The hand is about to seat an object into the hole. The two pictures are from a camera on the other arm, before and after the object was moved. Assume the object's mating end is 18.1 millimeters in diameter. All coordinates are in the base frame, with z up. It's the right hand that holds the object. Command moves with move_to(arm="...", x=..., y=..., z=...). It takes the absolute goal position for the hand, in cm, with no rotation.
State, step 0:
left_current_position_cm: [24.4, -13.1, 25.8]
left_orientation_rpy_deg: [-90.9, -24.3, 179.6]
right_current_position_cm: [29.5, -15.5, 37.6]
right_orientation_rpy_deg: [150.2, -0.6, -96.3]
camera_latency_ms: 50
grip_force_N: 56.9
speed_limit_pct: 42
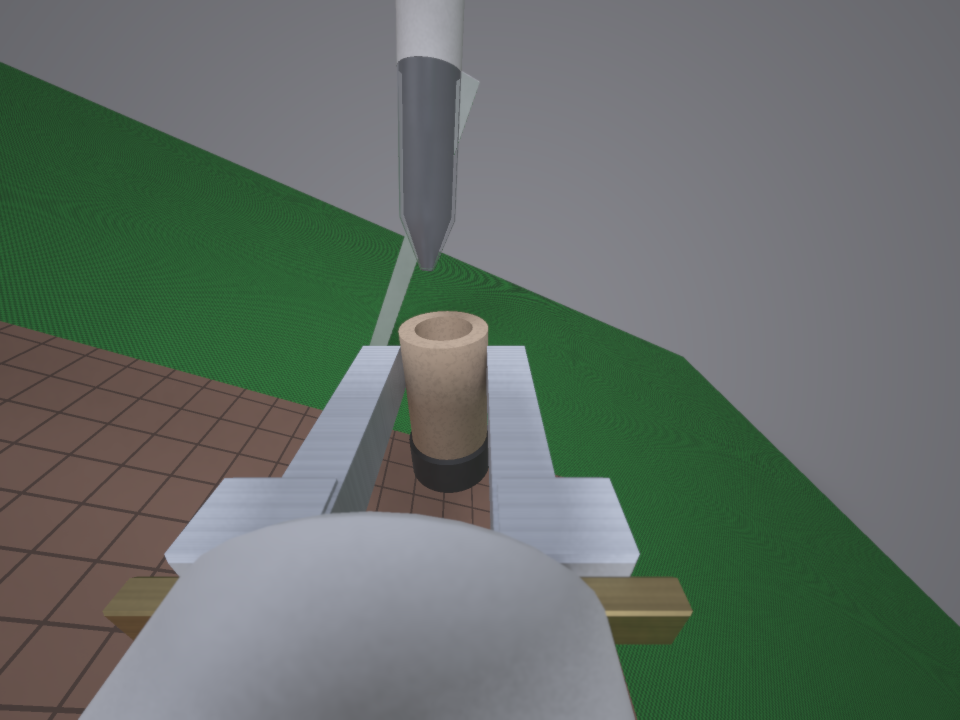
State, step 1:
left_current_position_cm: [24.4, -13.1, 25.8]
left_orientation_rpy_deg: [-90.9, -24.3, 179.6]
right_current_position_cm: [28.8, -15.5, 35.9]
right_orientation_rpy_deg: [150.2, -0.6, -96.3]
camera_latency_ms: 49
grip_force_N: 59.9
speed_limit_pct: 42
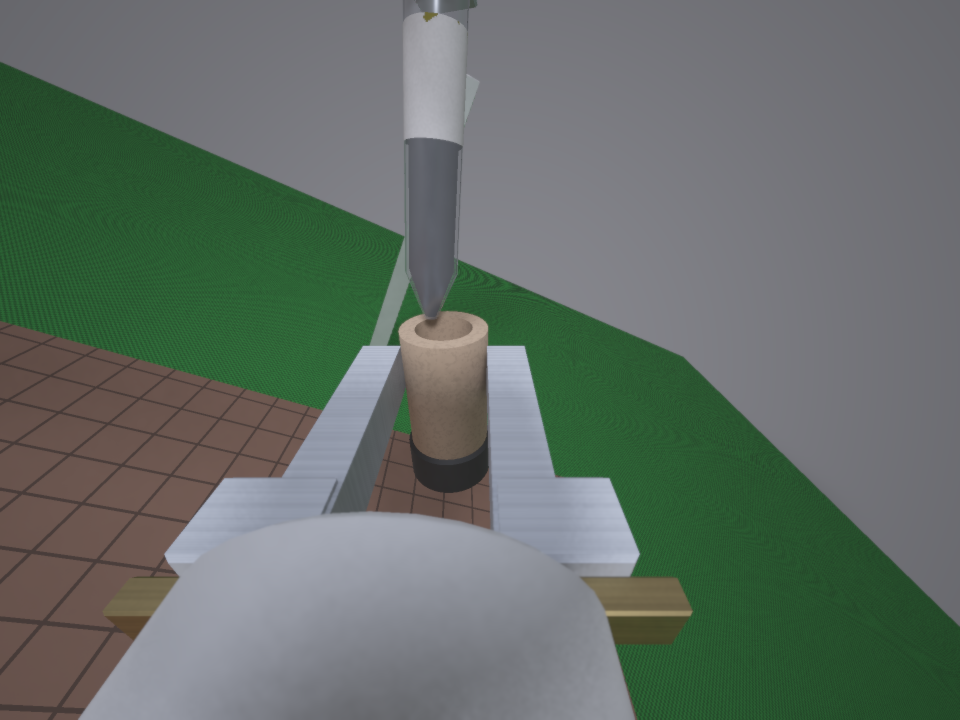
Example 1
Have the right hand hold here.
move_to(arm="right", x=28.8, y=-15.5, z=35.9)
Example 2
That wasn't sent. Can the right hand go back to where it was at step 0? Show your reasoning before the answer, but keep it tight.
Now at [28.8, -15.5, 35.9]
Move by [0.7, 0.0, 1.7]
x: 28.8 + 0.7 = 29.5
y: -15.5 + 0.0 = -15.5
z: 35.9 + 1.7 = 37.6
Answer: move_to(arm="right", x=29.5, y=-15.5, z=37.6)
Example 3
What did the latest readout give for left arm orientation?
[-90.9, -24.3, 179.6]
